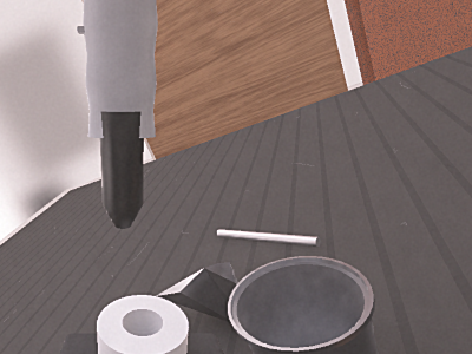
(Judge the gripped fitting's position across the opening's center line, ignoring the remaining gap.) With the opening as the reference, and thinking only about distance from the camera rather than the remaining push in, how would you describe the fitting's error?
Further from the camera than the target
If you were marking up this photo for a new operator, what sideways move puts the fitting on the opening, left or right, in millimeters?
Right, 3 mm
